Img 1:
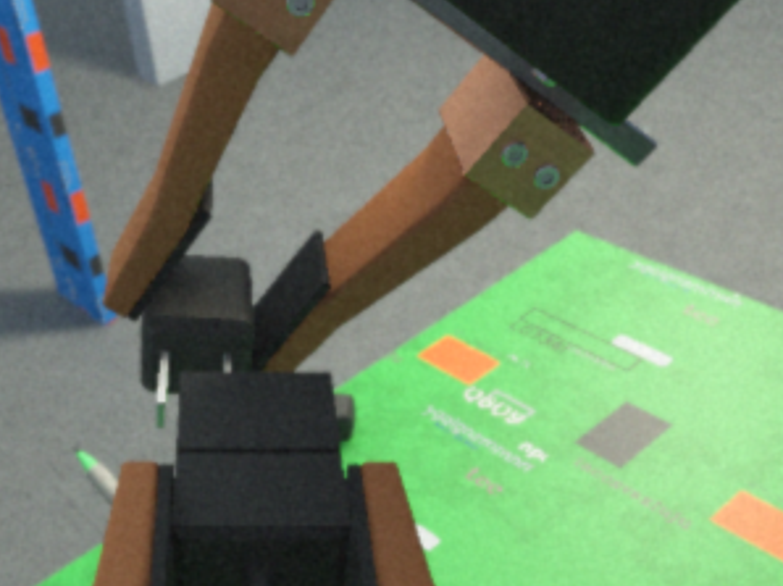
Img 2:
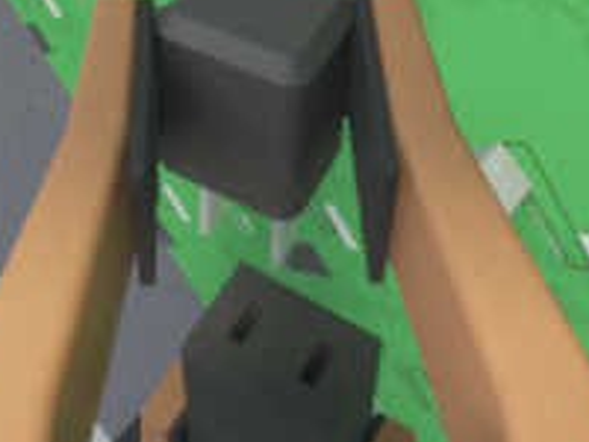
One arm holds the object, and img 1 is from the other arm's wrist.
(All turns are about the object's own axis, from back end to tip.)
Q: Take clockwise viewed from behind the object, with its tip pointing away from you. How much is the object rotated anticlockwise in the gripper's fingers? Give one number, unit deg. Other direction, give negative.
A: -30

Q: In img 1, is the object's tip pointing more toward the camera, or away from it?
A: toward

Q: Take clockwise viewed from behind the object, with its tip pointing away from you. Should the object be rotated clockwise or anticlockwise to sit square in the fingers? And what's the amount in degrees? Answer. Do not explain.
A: anticlockwise, 30°

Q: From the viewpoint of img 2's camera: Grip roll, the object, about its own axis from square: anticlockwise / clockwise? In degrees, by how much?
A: clockwise, 30°
